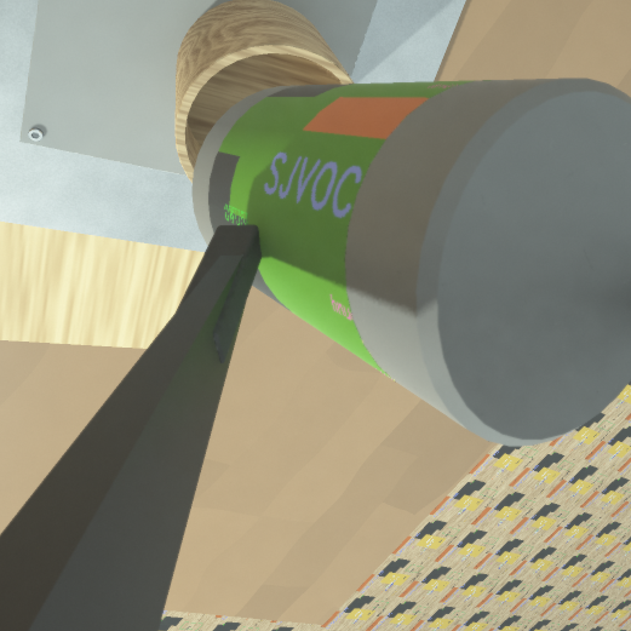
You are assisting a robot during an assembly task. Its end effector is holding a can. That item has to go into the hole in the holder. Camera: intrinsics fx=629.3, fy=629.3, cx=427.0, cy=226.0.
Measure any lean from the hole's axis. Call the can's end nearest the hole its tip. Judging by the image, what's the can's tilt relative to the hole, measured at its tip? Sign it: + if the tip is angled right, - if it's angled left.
-21°

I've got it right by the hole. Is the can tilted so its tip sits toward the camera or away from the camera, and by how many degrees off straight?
Tip away from the camera, 14°

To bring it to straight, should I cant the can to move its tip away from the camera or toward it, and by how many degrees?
Tip toward the camera, 14°

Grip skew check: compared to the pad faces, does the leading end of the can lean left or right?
left

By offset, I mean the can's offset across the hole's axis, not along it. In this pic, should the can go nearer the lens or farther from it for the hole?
Farther

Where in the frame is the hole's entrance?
(277, 139)

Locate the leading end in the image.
(293, 188)

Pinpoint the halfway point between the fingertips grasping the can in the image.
(454, 235)

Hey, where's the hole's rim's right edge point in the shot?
(360, 116)

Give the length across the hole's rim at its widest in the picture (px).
176 px

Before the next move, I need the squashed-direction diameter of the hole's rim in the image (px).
161 px

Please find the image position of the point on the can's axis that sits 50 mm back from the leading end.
(382, 214)

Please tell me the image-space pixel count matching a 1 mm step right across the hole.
2.9

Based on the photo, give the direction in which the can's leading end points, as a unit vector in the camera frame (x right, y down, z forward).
[-0.58, -0.17, 0.80]

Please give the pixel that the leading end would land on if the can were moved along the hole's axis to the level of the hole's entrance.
(275, 131)

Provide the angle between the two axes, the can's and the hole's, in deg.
25 degrees
